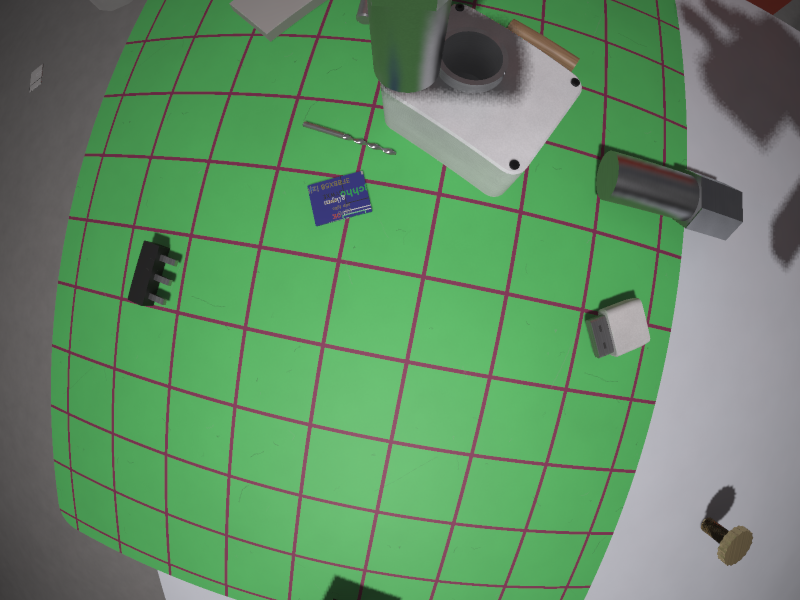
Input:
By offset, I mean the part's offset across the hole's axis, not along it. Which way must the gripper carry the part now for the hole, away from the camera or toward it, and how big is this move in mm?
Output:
Away from the camera, 18 mm.
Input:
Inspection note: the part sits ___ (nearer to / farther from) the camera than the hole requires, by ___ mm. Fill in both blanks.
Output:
Nearer to, 18 mm
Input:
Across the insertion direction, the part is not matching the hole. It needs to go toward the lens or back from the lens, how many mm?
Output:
Back from the lens, 18 mm.
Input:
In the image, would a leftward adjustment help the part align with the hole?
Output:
No
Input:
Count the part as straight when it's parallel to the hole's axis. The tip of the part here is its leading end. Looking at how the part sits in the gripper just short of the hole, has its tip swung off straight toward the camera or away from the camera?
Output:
Its tip has swung 2° toward the camera.
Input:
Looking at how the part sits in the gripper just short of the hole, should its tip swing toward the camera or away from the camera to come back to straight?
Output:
Its tip should swing 2° away from the camera.
